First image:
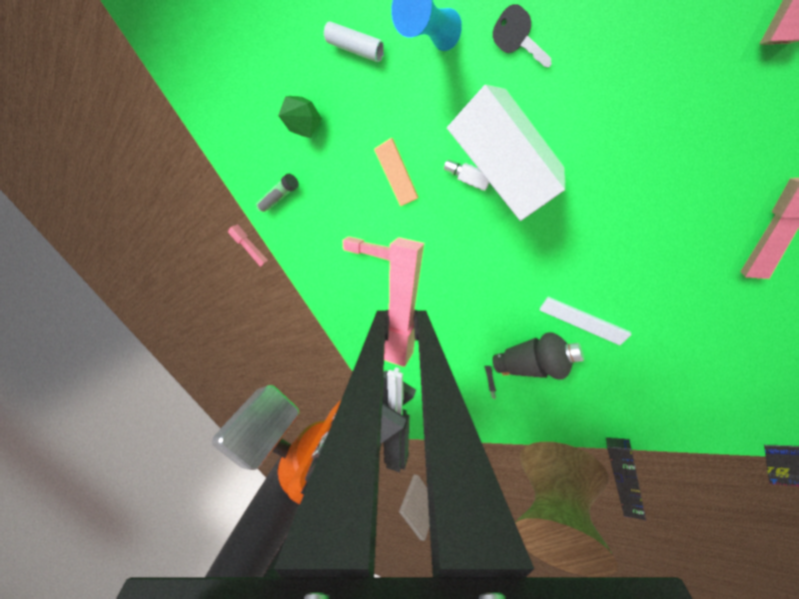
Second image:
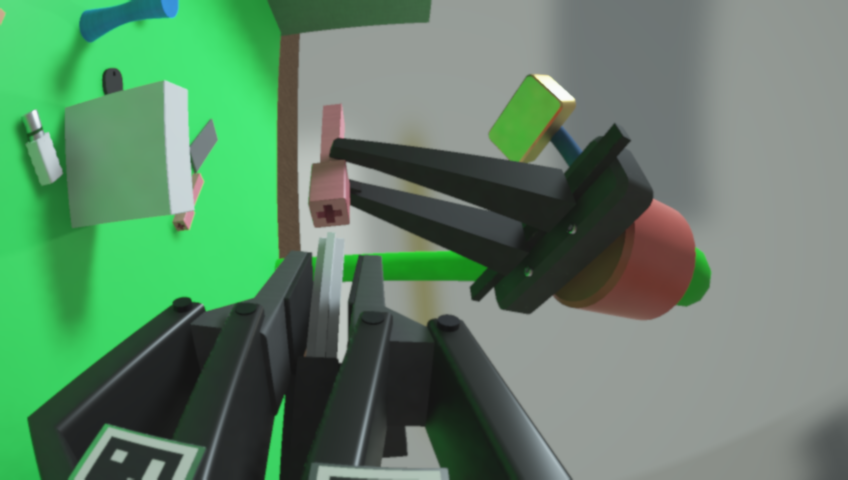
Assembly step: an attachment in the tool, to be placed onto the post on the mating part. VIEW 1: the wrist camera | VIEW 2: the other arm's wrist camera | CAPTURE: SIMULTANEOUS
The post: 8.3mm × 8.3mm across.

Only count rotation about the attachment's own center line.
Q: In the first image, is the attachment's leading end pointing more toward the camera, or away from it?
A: Away
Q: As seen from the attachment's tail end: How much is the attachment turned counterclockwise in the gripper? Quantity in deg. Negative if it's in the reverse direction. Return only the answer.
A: -24.0
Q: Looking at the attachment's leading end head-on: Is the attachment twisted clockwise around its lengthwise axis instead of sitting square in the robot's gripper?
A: No
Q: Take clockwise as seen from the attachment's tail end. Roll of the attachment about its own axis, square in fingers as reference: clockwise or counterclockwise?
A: Clockwise
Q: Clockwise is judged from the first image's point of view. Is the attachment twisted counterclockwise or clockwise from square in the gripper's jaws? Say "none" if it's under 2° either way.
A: Clockwise
